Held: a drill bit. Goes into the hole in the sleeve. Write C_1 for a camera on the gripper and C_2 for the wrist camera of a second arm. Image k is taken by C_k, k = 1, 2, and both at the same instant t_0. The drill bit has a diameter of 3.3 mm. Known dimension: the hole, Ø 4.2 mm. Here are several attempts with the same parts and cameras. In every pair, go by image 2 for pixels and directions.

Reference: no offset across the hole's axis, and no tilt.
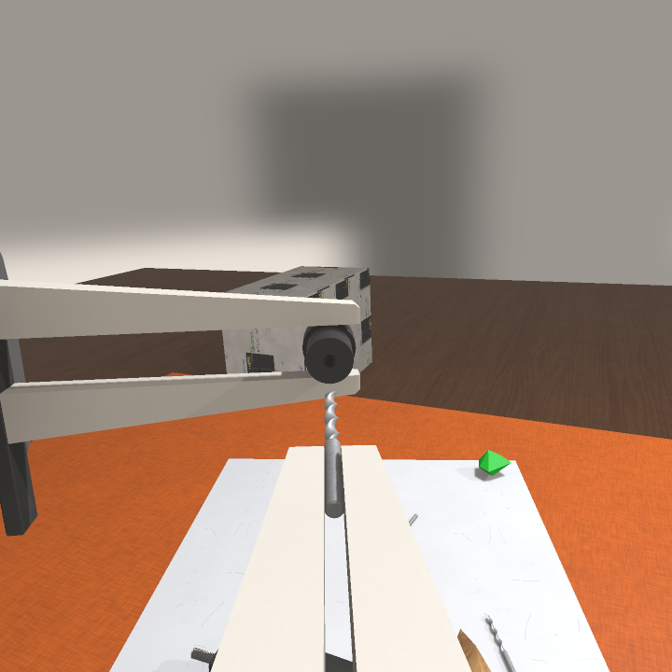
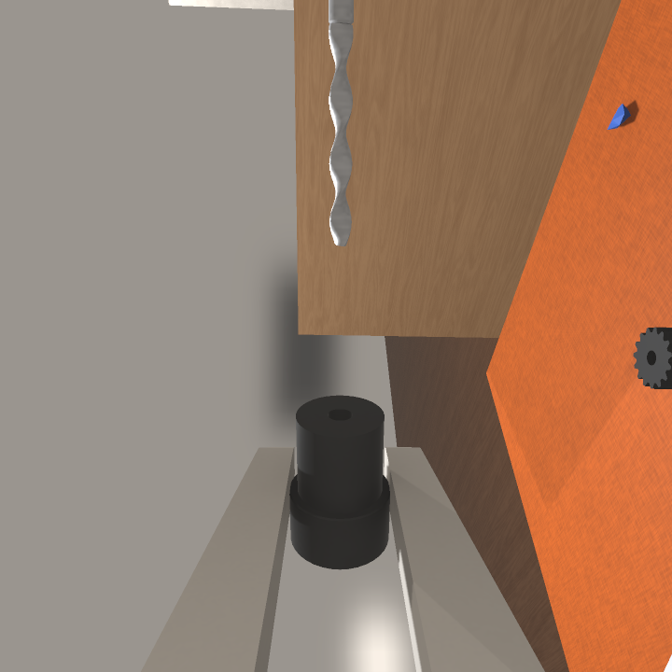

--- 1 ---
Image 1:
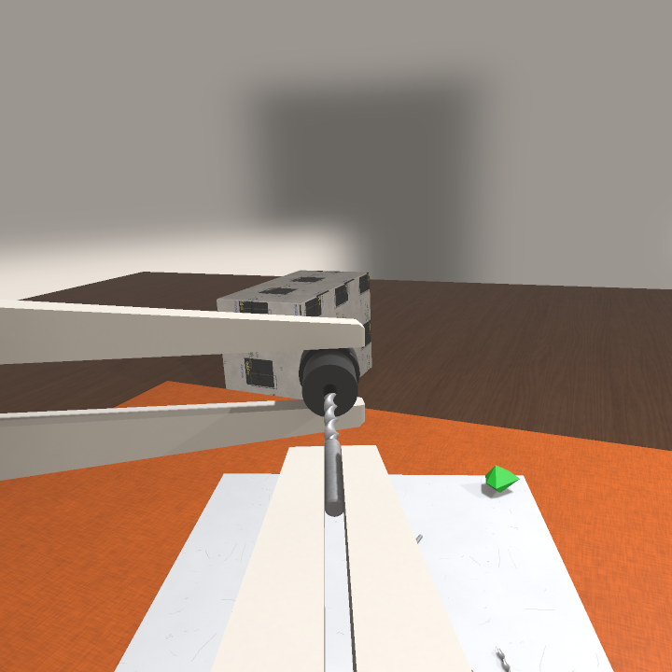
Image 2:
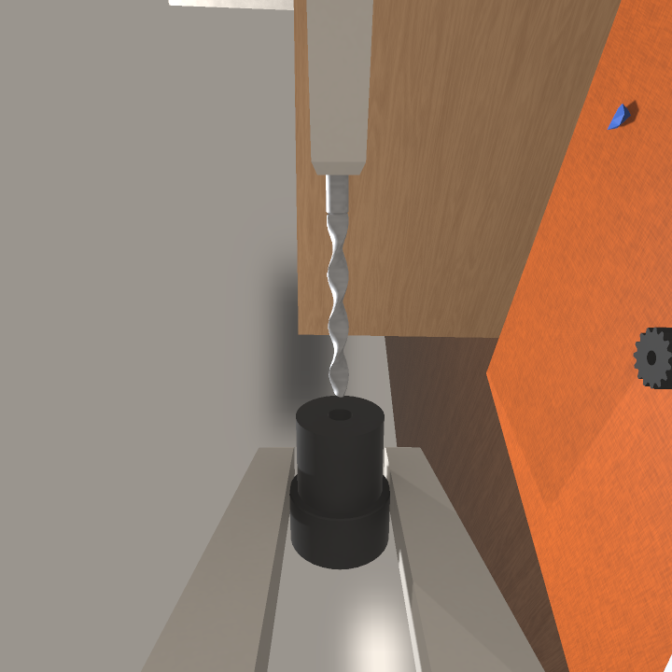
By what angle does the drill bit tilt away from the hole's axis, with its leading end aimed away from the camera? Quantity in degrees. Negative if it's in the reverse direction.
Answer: 0
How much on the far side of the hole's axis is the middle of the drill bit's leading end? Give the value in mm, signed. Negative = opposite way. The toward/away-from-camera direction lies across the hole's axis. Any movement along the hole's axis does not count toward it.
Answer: 0.0
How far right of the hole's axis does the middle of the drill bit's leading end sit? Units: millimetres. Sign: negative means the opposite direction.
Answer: -0.2
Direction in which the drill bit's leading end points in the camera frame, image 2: [0.01, 0.94, 0.33]

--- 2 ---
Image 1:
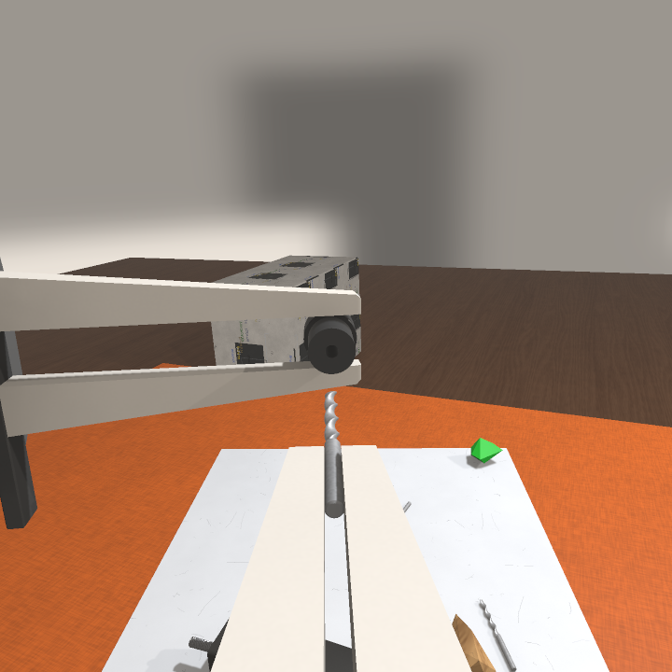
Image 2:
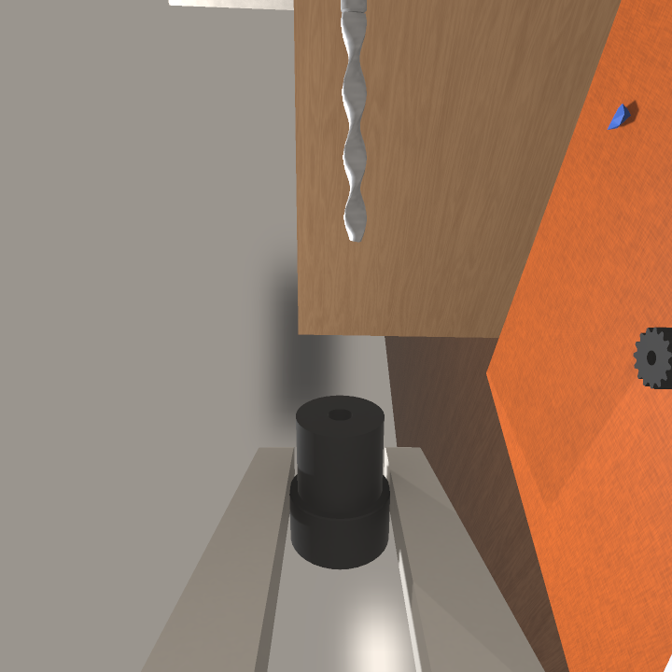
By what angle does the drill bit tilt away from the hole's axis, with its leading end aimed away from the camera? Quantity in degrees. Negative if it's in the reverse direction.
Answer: +1
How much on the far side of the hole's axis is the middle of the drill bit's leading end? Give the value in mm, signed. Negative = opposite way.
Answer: -1.4
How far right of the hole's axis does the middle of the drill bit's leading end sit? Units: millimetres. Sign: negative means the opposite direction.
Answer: +2.2
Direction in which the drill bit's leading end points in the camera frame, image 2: [0.02, 0.94, 0.35]

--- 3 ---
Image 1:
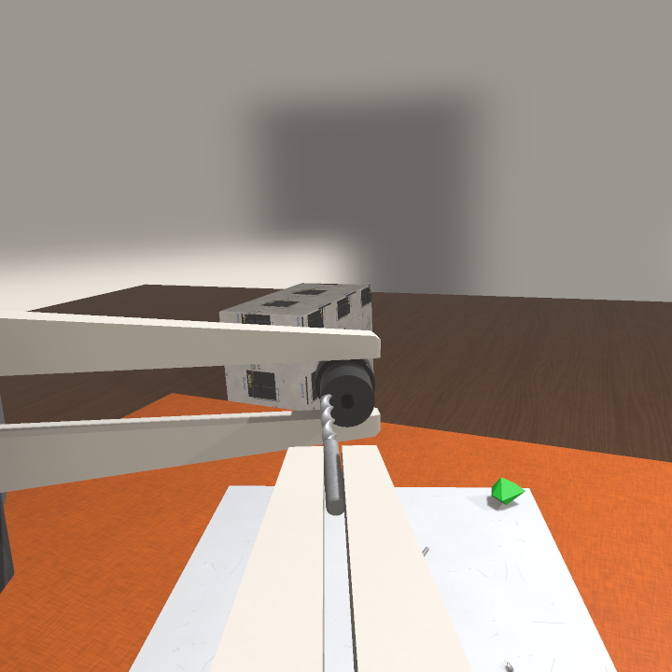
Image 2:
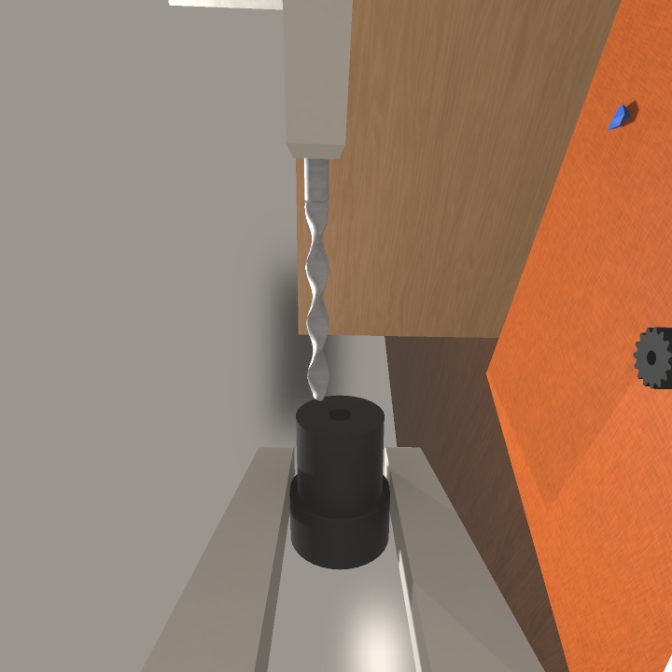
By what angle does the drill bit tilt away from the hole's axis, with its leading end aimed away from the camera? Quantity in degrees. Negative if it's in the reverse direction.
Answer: -2
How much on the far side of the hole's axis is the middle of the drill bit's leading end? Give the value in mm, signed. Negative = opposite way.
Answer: -5.8
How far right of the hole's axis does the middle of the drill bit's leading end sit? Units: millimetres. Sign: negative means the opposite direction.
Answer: -3.5
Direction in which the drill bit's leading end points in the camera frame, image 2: [0.00, 0.95, 0.30]

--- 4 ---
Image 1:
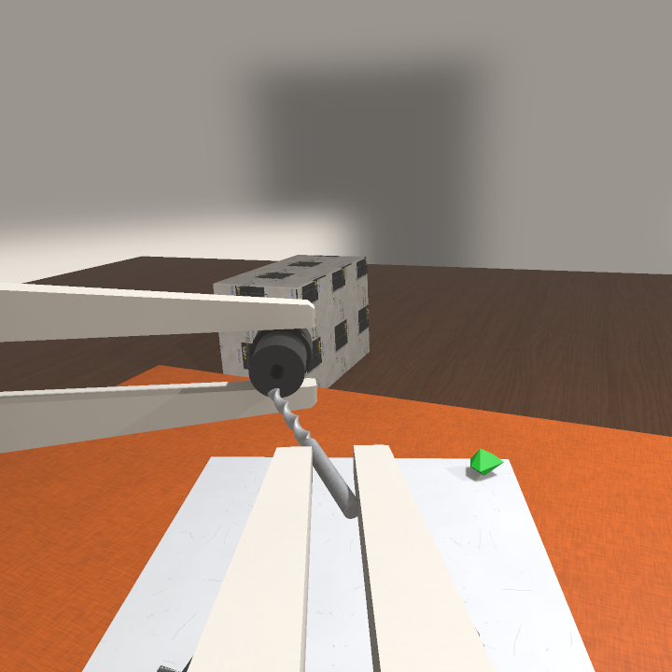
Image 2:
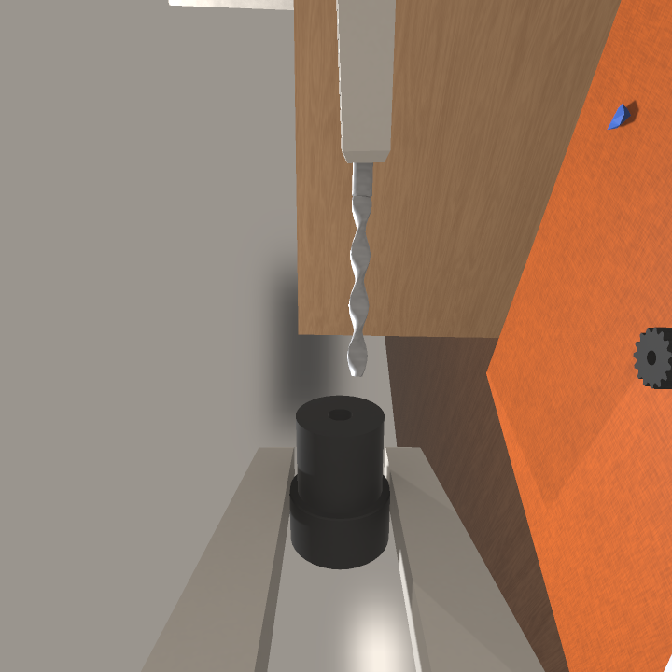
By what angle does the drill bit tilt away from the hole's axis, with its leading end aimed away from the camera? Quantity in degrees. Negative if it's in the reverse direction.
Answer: -19
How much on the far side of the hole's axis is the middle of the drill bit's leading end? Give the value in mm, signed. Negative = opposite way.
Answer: -0.2
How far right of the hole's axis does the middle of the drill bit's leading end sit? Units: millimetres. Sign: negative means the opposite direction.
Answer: +2.7
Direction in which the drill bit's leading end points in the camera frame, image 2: [-0.03, 1.00, 0.00]
